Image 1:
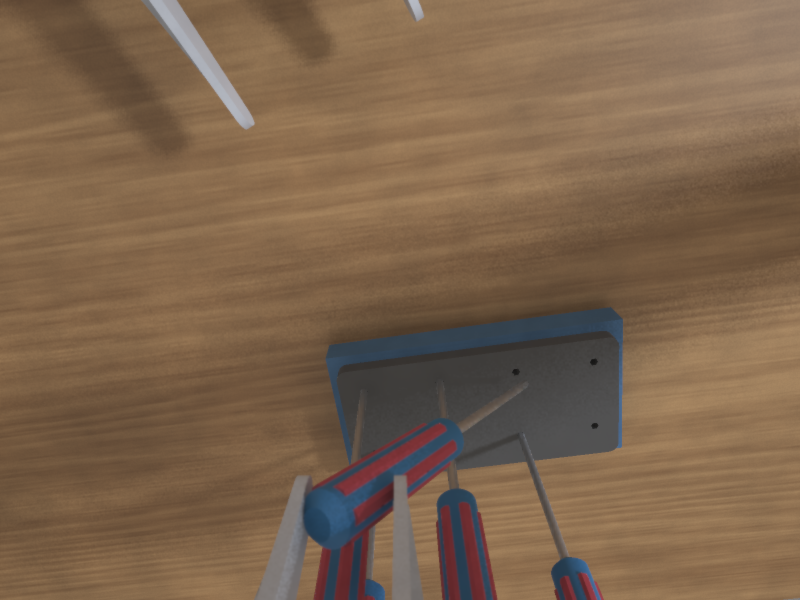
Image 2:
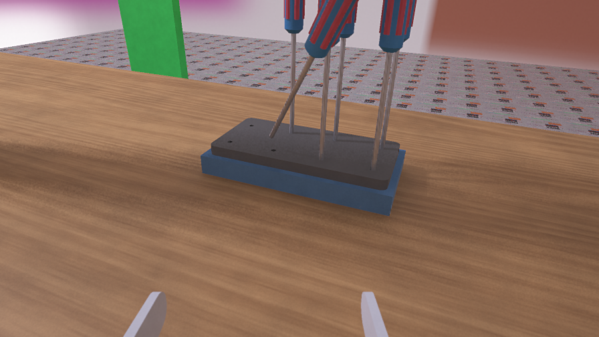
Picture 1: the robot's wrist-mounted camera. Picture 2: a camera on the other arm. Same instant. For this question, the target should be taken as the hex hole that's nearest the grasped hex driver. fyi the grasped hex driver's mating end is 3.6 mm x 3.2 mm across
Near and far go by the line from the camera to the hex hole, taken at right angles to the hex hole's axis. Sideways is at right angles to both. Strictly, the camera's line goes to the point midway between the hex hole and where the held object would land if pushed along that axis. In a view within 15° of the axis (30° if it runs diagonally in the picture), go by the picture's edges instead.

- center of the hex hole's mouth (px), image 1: (516, 372)
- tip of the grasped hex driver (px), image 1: (525, 383)
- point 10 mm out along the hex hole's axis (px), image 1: (520, 382)
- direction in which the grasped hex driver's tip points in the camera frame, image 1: [0.51, -0.07, 0.86]
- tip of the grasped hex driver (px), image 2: (271, 136)
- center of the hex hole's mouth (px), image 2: (273, 150)
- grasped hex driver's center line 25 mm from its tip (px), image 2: (281, 116)
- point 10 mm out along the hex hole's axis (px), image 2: (273, 138)
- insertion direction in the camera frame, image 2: [-0.02, 0.88, 0.48]
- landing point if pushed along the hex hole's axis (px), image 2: (271, 149)
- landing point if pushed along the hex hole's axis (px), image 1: (520, 372)
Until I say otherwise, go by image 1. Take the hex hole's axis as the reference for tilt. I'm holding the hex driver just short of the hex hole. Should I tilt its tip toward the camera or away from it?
Toward the camera.
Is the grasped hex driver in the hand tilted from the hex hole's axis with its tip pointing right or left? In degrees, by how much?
21° right
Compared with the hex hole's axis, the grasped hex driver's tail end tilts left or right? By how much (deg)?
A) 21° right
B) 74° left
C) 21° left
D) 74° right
C
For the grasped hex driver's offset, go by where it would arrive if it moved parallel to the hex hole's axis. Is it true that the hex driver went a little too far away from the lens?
Yes
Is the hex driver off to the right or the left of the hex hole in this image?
The right
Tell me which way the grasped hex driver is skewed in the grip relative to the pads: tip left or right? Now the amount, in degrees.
31° right
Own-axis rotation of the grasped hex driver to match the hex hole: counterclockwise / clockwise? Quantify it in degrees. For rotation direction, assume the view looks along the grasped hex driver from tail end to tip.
Unclear from this view: somewhere between 10° clockwise and 26° counterclockwise. I'd look again from closer, or from another side.
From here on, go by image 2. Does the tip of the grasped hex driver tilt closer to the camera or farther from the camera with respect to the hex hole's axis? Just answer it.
farther
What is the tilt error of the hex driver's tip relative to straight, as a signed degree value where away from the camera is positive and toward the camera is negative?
+31°
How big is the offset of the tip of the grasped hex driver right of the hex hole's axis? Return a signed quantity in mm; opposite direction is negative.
-1.7
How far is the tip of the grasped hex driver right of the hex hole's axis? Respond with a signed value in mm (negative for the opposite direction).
-1.7
